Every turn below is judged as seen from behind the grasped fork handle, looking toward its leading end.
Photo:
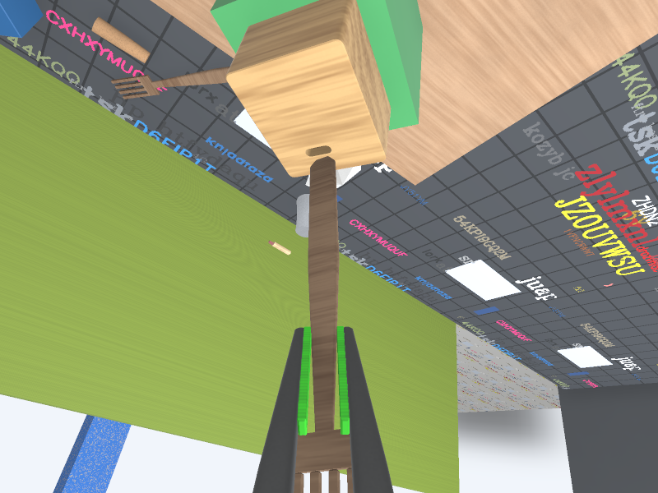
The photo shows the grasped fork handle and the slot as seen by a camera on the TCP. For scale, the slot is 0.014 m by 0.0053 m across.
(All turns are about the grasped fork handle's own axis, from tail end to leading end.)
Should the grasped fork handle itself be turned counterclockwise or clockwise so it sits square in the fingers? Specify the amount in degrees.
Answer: clockwise, 21°

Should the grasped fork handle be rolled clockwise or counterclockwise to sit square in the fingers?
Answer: clockwise
